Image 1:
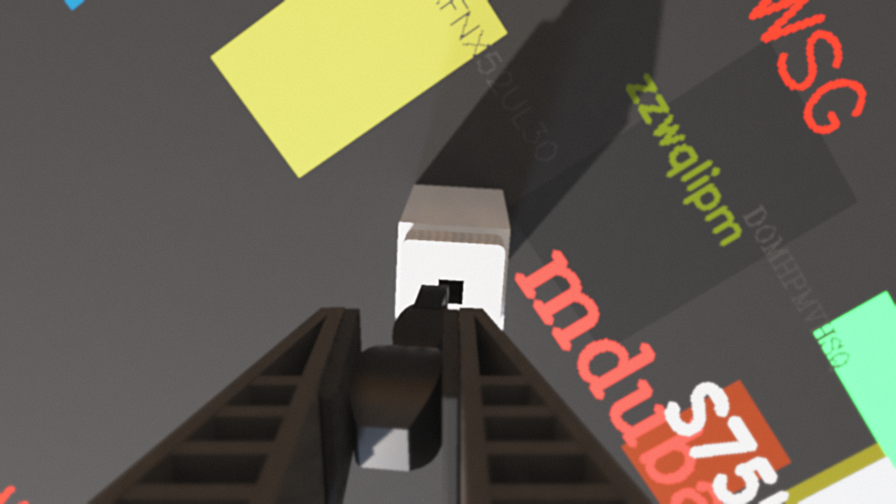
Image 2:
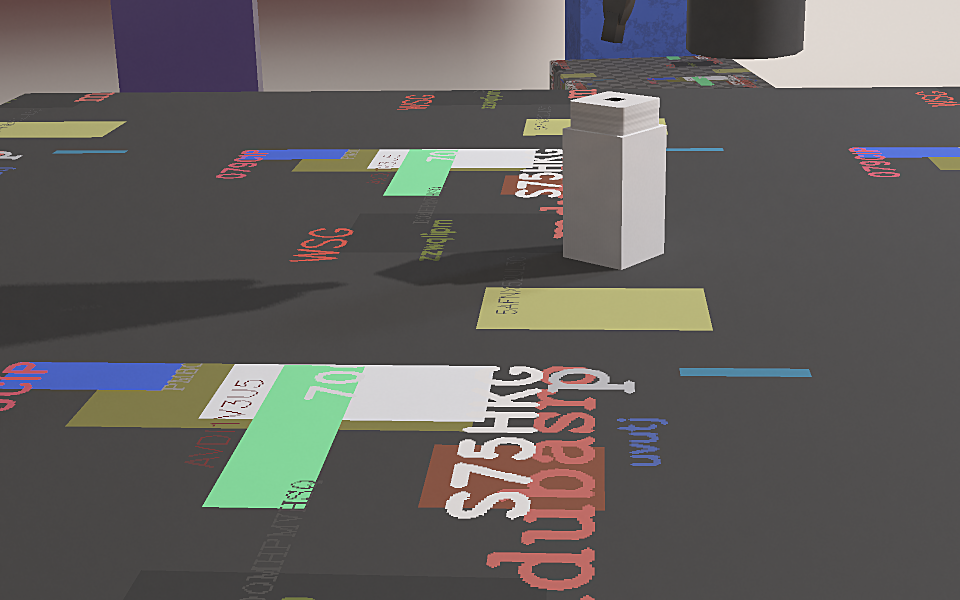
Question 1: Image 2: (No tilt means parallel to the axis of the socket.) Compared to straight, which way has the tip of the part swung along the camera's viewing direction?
Toward the camera
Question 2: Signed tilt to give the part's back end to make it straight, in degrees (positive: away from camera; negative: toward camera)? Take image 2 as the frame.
-3°
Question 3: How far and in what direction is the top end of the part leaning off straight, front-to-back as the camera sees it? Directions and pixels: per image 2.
3° away from the camera
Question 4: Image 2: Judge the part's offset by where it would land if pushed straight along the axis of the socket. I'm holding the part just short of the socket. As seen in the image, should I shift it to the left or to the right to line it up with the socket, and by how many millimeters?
To the right, 1.1 mm
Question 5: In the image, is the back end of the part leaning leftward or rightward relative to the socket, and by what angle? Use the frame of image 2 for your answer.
Rightward, 10°
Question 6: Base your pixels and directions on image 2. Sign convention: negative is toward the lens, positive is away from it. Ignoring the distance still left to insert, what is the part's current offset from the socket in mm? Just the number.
-5.2
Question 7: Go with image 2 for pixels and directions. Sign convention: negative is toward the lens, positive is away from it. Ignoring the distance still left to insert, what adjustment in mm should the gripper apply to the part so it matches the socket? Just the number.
5.2
